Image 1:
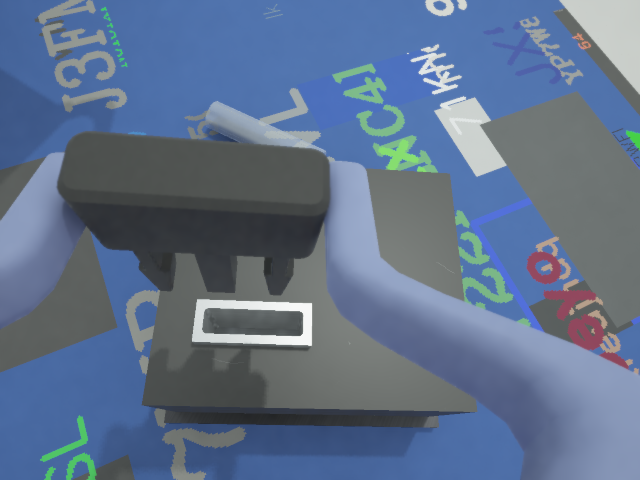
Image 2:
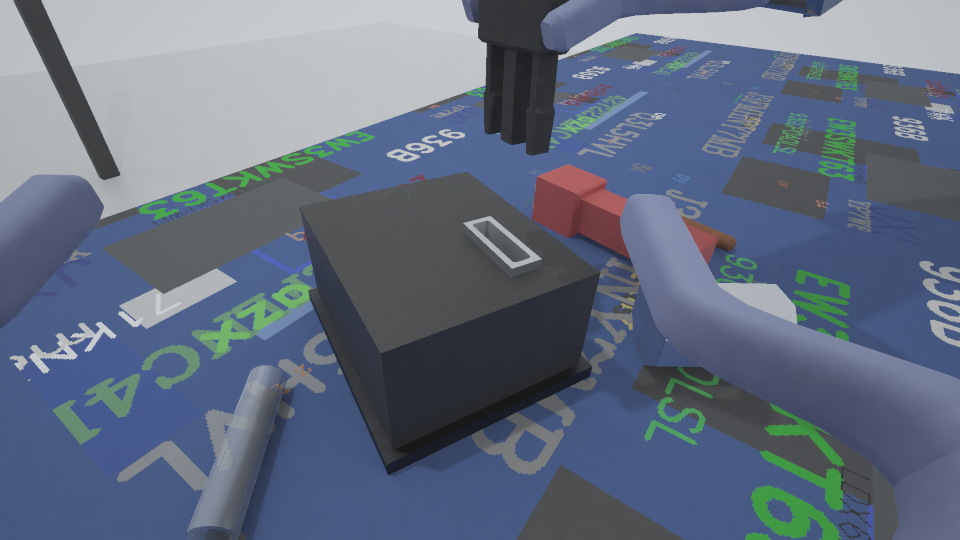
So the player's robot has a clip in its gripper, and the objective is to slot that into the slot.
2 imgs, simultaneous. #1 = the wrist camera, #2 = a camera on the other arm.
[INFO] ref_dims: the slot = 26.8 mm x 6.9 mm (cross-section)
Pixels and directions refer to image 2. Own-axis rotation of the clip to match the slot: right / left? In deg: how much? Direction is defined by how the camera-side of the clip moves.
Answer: 1° left
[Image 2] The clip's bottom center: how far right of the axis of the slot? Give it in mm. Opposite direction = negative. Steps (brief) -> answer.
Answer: Bottom at [514, 141], slot at [500, 240]
Gap along the axis ≈ 35.6 mm
Pushed straight in, it lands at [506, 246]
Its miss has a component of 6.2 px right
Scale that way ≈ 3.0 px/mm
Offset = 6.2 / 3.0 = 2.1 mm
Answer: 2.1
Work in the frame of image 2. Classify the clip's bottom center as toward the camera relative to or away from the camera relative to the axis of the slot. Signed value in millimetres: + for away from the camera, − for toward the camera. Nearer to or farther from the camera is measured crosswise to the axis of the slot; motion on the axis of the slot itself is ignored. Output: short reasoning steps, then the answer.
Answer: Image 2: bottom at [514, 141], slot at [500, 240]
Image 1: bottom at [222, 277], slot at [253, 322]
Let g be the gap along the axis, d the offset away from image 2's camera, and s the offset to the right in image 2
s ≈ 2.1 mm
In image 2 it looks 28.2 mm out along the axis: 0.85 g + 0.53 d = 28.2
In image 1 it looks 9.7 mm out along the axis: 0.23 g - 0.76 d - 0.61 s = 9.7
Solving: g = 35.5 mm, d = -3.7 mm
Answer: -3.7
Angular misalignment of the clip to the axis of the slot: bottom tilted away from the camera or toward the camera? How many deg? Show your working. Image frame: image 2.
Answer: Bottom at [514, 141]
30 mm back along its center line: [522, 22]
If it were straight, that would be at [524, 23]
The difference has a component of 0.8 px away from the camera
At about 0.58 px/mm, that's 0.8 / 0.58 = 1.4 mm
Its top leans asin(1.4 / 30) = 3° that way, so its bottom points toward the camera
Answer: 3° toward
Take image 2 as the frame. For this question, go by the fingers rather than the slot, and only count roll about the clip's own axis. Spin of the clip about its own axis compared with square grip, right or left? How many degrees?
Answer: 0°
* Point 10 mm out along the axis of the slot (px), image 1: [251, 313]
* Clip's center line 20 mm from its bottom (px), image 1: [214, 238]
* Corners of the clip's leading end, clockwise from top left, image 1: [162, 260], [283, 265], [282, 295], [158, 290]
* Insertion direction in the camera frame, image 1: [-0.09, 0.39, 0.92]
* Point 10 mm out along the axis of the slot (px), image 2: [502, 213]
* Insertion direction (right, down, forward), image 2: [-0.03, 0.81, 0.59]
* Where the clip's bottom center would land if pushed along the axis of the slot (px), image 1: [237, 319]
